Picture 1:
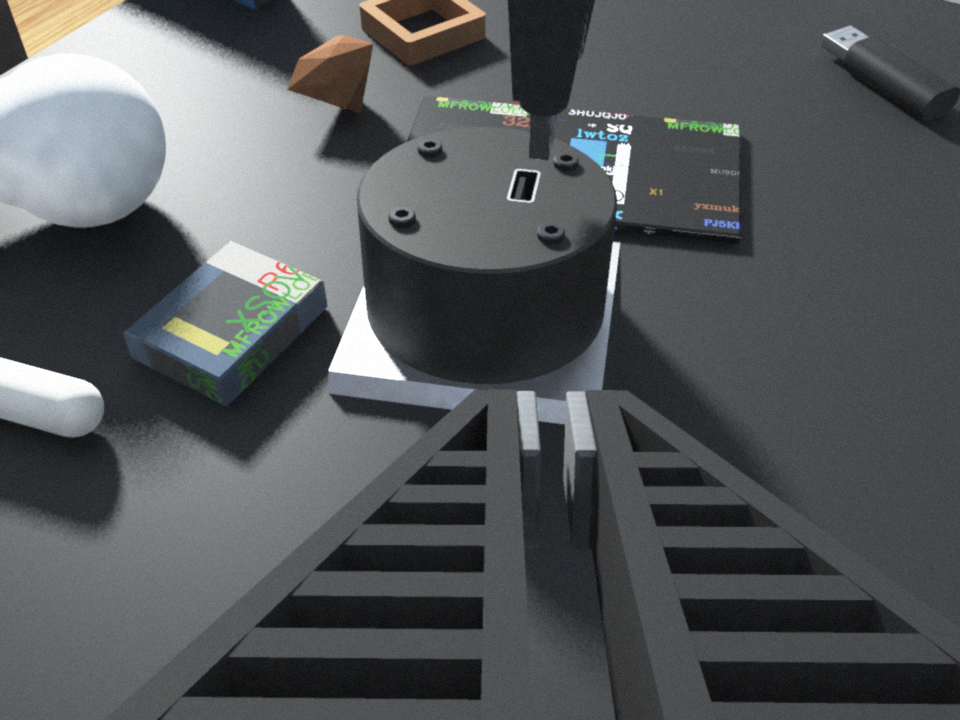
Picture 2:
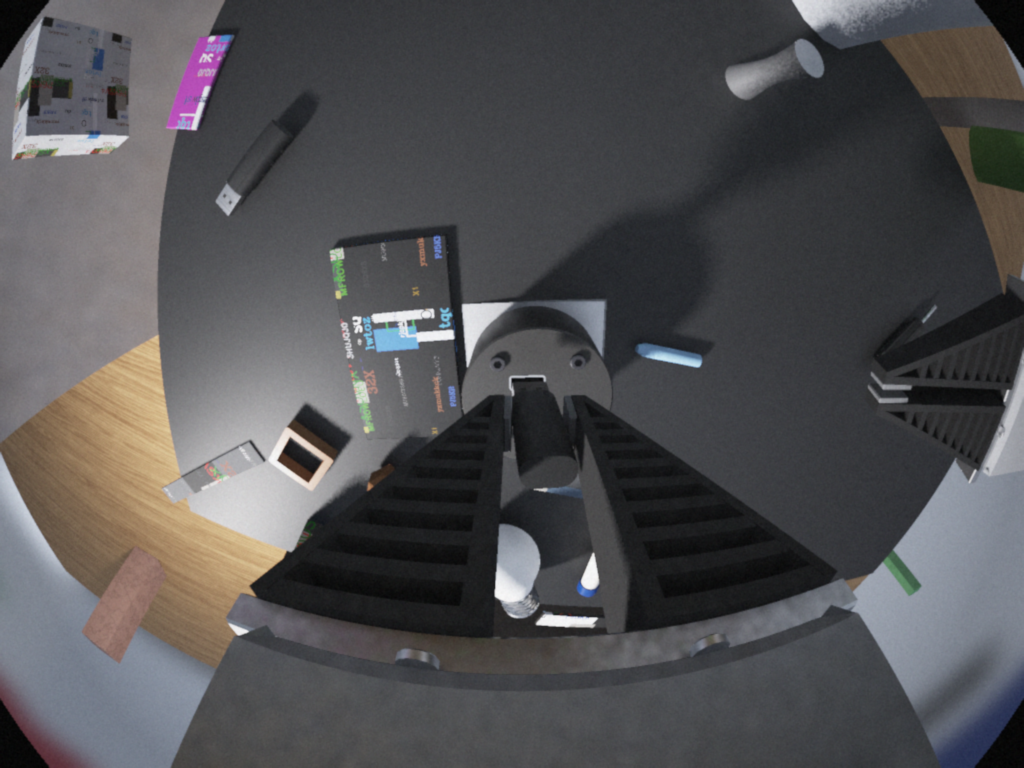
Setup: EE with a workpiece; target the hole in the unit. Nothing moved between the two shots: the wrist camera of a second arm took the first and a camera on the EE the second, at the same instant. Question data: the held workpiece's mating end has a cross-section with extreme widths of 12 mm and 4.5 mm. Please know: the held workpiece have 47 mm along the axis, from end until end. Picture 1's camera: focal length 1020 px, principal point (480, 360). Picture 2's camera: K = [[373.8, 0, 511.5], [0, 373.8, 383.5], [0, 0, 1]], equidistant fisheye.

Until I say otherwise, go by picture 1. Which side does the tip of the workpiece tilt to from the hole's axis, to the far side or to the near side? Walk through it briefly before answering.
Tip at (542, 144)
10 mm back along its center line: (544, 106)
If it were straight, that would be at (545, 104)
The difference has a component of 1.7 px to the near side
At about 2.24 px/mm, that's 1.7 / 2.24 = 0.8 mm
Its tail end leans asin(0.8 / 10) = 5° that way, so its tip points to the far side
Answer: Far side
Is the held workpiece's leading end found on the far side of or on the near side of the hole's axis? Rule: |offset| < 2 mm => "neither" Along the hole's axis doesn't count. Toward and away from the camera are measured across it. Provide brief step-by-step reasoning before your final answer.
Picture 1: tip at (542, 144), hole at (524, 185)
Picture 2: tip at (529, 387), hole at (527, 383)
Let g be the gap along the axis, d the offset away from picture 1's camera, and s the offset to the right in picture 1
s ≈ 3.8 mm
In picture 1 it looks 9.3 mm out along the axis: 0.84 g + 0.54 d - 0.01 s = 9.3
In picture 2 it looks 0.6 mm across the axis (right is positive): -1.0 d - 0.07 s = 0.6
Solving: g = 11.7 mm, d = -0.9 mm
Answer: neither
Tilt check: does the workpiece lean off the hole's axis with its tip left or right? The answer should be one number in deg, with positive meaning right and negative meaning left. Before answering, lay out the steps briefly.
Tip at (542, 144)
10 mm back along its center line: (544, 106)
If it were straight, that would be at (545, 104)
The difference has a component of 0.4 px left
At about 4.57 px/mm, that's 0.4 / 4.57 = 0.1 mm
Its tail end leans asin(0.1 / 10) = 1° that way, so its tip points right
Answer: 1
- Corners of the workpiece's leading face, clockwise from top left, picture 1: (537, 128), (556, 130), (548, 161), (528, 158)
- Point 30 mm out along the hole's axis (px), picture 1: (529, 66)
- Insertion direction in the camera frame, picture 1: [-0.01, 0.74, 0.68]
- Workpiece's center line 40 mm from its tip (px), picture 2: (544, 455)
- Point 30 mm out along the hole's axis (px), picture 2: (529, 424)
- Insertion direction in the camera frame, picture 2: [0.01, -0.43, 0.90]
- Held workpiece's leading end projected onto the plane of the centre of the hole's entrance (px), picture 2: (528, 373)
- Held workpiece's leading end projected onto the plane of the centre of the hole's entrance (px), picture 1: (540, 188)
